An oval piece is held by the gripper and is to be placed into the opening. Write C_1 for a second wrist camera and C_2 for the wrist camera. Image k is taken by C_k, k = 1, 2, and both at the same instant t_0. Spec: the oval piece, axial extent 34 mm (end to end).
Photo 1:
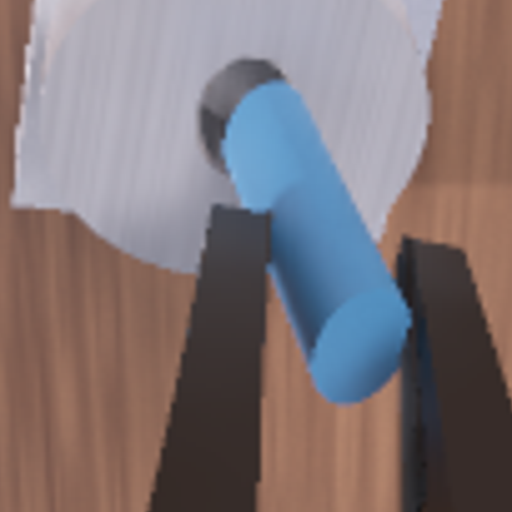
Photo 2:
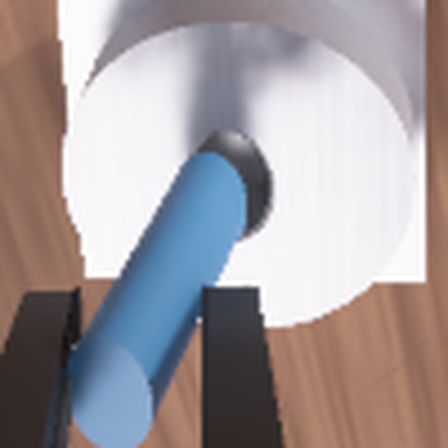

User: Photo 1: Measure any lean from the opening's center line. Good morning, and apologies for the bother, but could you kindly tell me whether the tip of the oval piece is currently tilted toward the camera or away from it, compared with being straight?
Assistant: Toward
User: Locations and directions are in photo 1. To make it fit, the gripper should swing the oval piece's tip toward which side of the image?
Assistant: Right
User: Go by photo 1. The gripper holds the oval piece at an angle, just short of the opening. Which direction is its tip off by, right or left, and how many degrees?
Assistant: Left, 9.9 degrees
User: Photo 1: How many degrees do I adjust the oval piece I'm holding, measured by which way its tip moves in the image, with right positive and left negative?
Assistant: 9.9°
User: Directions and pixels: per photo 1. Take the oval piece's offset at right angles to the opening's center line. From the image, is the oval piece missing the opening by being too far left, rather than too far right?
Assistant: No
